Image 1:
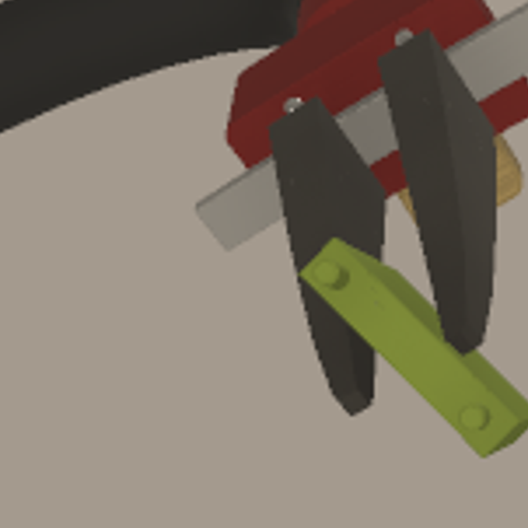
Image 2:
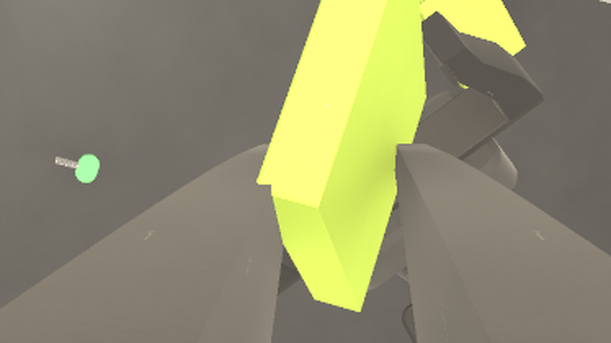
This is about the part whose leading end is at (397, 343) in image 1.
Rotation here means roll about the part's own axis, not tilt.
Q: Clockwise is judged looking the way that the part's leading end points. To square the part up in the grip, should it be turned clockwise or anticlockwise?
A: Anticlockwise
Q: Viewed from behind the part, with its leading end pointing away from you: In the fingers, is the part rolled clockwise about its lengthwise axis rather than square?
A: Yes
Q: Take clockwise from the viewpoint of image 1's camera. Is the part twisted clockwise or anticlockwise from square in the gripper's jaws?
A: Anticlockwise
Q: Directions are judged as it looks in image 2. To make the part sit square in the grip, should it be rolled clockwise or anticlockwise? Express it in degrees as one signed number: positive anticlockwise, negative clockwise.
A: 17
